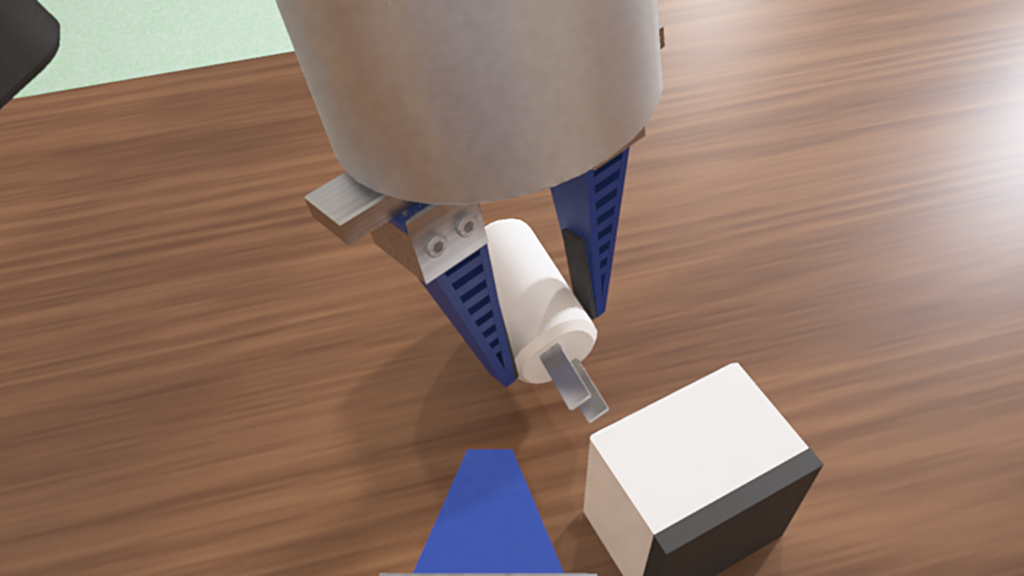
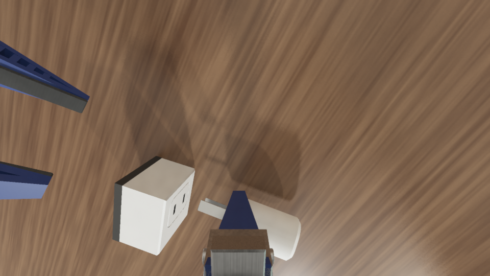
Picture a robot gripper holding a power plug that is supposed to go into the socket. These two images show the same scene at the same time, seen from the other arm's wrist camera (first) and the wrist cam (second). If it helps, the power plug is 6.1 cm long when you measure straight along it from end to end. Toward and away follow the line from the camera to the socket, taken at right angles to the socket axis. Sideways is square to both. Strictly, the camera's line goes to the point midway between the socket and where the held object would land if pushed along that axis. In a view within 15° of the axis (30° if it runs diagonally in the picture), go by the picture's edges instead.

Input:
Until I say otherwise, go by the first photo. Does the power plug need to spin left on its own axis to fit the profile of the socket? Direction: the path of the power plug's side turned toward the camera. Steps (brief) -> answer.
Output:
Across its tip, its midline runs from (581, 417) to (600, 403)
Matched to the socket, that would run from (579, 415) to (601, 405)
So it's rolled about 27° left
Final answer: no

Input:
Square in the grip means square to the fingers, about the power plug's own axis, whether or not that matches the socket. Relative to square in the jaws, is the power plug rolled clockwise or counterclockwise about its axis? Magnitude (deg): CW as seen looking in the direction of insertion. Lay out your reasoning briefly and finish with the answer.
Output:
Across its tip, its midline runs from (581, 417) to (600, 403)
Square in the fingers, that would run from (579, 415) to (601, 405)
So it's rolled about 27° clockwise
Final answer: clockwise, 27°

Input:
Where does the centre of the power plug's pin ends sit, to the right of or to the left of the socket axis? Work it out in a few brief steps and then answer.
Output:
Tip at (590, 410), socket at (640, 445)
Gap along the axis ≈ 14.5 mm
Pushed straight in, it lands at (621, 455)
Its miss has a component of 21.2 px left
Scale that way ≈ 4.06 px/mm
Offset = 21.2 / 4.06 = 5.2 mm
Final answer: left

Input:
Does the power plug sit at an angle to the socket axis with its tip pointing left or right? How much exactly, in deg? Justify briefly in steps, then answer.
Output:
Tip at (590, 410)
50 mm back along its center line: (507, 273)
If it were straight, that would be at (499, 276)
The difference has a component of 8.3 px right
At about 3.48 px/mm, that's 8.3 / 3.48 = 2.4 mm
Its rear end leans asin(2.4 / 50) = 3° that way, so its tip points left
Final answer: left, 3°

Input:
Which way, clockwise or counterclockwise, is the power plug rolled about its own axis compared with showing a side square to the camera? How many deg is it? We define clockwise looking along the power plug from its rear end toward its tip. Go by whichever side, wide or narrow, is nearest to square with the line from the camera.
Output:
clockwise, 10°
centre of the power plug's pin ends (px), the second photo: (201, 203)
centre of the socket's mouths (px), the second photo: (179, 203)
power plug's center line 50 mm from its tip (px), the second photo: (277, 232)
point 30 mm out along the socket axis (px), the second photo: (223, 218)
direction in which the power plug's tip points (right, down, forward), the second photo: [-0.94, -0.33, 0.10]
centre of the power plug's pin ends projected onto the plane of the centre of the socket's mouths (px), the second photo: (180, 196)
